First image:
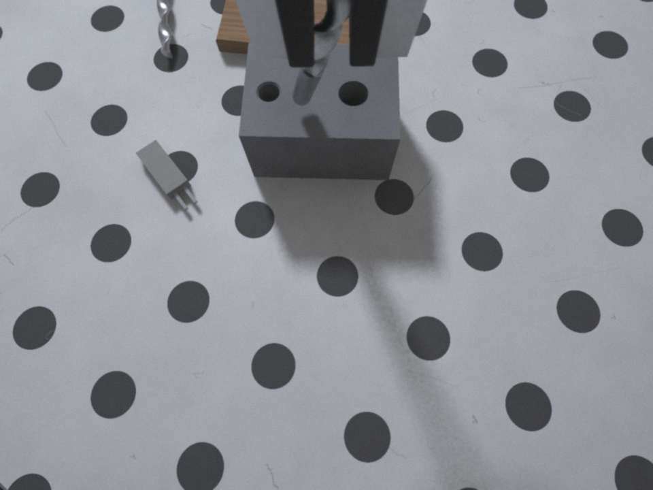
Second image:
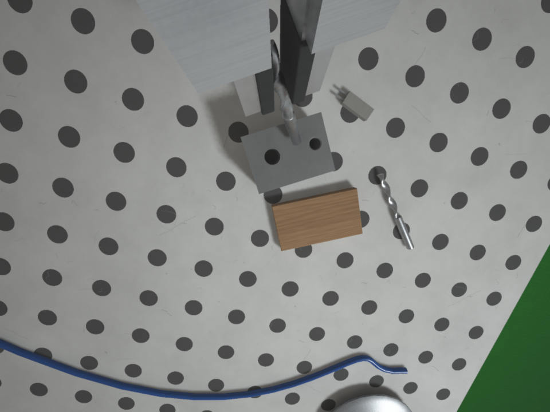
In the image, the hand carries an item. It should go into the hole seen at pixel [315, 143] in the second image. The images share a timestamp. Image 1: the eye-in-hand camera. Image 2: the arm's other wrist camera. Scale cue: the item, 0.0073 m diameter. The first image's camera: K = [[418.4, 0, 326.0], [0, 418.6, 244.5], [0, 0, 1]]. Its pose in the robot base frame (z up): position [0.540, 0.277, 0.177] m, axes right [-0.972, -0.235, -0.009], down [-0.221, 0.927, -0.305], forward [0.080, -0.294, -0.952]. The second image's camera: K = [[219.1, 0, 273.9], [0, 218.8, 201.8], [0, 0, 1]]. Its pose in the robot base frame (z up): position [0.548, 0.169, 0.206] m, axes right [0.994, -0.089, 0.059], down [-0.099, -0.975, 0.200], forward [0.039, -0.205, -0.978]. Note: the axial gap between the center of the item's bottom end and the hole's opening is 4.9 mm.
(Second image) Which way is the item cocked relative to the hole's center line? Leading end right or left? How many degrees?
Right, 16°
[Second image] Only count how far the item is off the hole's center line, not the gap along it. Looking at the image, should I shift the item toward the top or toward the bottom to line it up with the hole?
Shift it toward the bottom of the image.
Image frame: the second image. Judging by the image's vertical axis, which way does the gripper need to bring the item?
Down
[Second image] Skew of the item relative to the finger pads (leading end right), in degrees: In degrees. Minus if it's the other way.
10
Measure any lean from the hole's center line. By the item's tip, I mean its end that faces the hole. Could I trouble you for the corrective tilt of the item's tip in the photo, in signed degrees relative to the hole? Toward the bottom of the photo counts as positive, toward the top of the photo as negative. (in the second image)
-19°
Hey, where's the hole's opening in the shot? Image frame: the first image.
[268, 91]
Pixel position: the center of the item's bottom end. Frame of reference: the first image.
[301, 96]
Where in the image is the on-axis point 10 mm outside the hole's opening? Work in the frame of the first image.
[265, 74]
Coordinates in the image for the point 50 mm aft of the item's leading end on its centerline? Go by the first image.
[318, 50]
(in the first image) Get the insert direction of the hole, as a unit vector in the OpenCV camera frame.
[0.01, 0.30, 0.95]
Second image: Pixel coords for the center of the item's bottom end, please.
[296, 141]
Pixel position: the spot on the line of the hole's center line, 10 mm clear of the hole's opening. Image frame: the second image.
[318, 142]
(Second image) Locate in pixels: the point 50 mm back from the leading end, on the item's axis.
[284, 102]
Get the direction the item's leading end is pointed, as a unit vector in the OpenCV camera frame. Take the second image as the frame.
[0.23, 0.13, 0.97]
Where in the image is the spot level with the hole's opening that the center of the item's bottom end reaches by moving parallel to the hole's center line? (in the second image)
[295, 141]
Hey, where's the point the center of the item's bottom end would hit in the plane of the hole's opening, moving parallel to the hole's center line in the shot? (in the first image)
[302, 104]
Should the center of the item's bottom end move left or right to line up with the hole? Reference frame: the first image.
Left
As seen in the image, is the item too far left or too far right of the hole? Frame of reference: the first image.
Too far right
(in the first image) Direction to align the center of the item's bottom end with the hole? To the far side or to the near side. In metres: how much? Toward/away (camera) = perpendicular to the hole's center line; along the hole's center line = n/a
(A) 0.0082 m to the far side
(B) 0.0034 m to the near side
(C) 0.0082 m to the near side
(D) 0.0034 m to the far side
A
